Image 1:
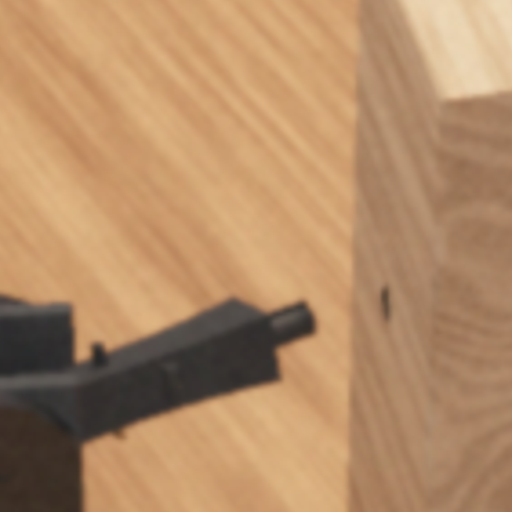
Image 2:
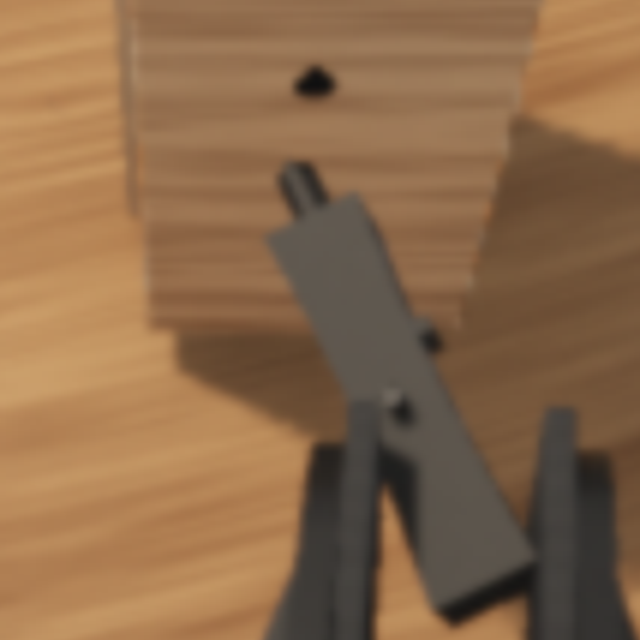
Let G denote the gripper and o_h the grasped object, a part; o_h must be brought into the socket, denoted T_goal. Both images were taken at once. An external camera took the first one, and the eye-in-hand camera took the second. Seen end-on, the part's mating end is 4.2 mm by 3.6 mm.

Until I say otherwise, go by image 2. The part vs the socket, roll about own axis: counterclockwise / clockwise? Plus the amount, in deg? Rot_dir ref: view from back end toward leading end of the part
Can't tell exactly from this view: probably between 12° counterclockwise and 41° counterclockwise. A closer look or another angle would help.

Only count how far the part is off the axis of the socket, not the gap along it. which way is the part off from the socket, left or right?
left

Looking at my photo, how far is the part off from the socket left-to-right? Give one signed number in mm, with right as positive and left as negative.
-2.2 mm

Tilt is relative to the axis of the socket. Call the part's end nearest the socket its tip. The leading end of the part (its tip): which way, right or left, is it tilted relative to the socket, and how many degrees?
Left, 18°

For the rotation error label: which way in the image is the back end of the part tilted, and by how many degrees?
Right, 18°

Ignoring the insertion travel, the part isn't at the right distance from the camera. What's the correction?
Bring it closer to the camera.

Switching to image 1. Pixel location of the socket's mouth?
(385, 304)

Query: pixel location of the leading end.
(310, 319)

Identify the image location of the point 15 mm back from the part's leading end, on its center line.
(189, 363)

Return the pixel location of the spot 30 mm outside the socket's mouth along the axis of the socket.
(112, 343)

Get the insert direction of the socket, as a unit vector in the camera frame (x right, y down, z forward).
[0.99, -0.14, 0.05]

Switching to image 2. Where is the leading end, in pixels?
(295, 173)

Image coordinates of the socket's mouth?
(315, 85)

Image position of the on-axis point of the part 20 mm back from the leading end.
(384, 366)

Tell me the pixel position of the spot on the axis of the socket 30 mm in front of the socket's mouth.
(336, 390)

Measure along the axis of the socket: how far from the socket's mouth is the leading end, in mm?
7.9 mm

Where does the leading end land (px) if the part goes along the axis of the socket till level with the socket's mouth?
(291, 101)

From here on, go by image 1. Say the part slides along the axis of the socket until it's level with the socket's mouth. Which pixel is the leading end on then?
(381, 309)
